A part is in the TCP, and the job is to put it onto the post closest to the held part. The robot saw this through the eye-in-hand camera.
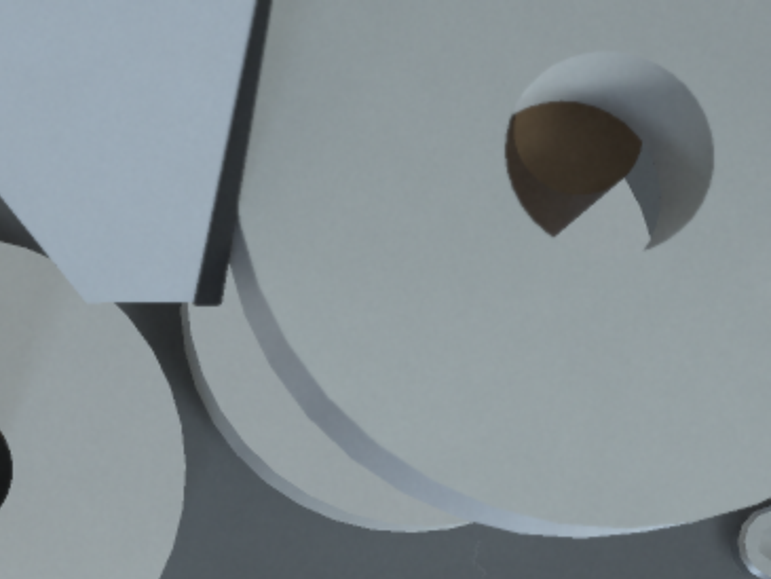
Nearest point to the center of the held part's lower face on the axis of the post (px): [580, 130]
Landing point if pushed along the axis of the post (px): [563, 195]
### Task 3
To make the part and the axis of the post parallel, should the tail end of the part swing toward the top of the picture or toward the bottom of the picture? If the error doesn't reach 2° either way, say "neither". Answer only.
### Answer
neither
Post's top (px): [578, 131]
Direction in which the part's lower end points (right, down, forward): [0.00, 0.09, 1.00]
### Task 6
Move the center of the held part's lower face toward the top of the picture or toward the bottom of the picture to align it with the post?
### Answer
Up
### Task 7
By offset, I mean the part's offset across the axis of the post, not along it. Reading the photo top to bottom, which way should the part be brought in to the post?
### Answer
Toward the top
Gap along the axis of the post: 0.3 mm
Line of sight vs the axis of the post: 26°
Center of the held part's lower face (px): [564, 193]
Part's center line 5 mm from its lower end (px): [595, 166]
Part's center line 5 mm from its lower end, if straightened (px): [595, 165]
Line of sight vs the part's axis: 24°
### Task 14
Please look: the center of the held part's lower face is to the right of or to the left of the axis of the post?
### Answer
Left
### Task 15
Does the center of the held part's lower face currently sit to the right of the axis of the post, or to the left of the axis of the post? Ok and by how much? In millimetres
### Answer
Left, 1.0 mm
